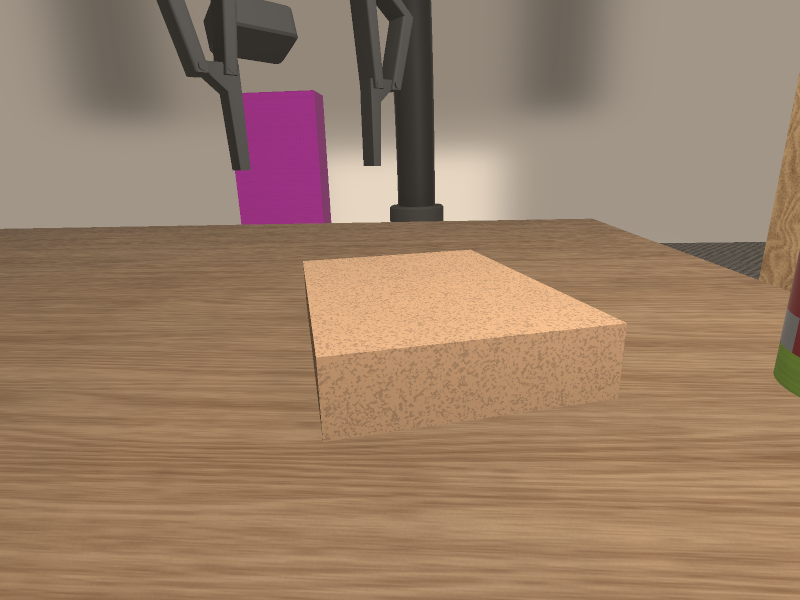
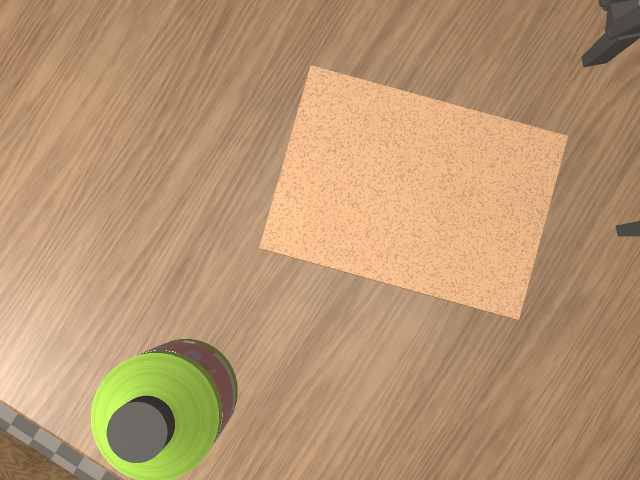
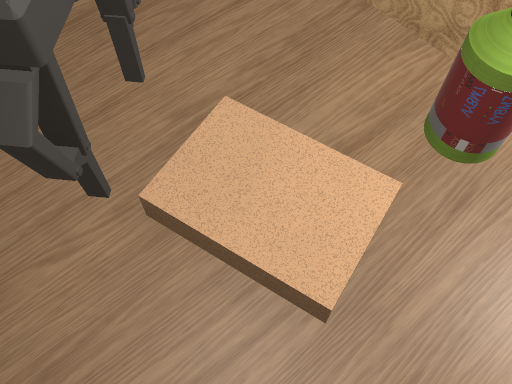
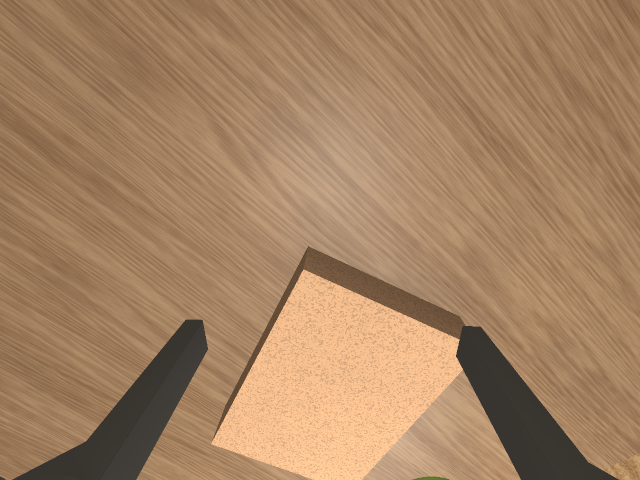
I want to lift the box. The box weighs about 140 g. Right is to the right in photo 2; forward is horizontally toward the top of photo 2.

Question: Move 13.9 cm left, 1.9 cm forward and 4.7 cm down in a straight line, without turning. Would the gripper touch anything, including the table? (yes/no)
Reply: no
